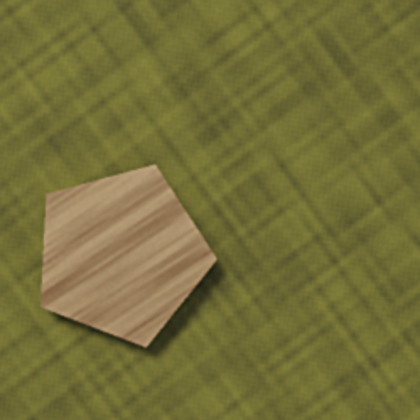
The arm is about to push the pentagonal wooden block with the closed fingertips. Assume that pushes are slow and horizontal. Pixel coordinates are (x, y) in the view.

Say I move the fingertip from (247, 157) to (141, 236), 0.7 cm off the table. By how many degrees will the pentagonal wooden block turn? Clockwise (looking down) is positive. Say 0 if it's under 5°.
0
